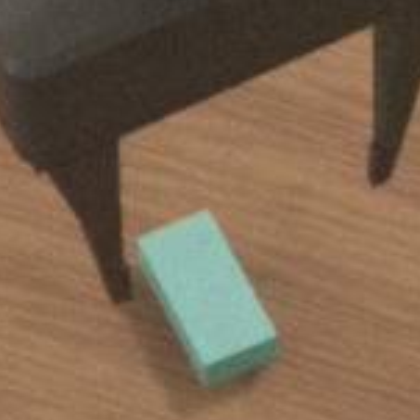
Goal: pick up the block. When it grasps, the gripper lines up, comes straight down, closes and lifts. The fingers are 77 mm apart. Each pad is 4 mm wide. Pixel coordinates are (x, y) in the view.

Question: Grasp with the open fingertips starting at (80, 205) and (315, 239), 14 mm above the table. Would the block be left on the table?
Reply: Yes
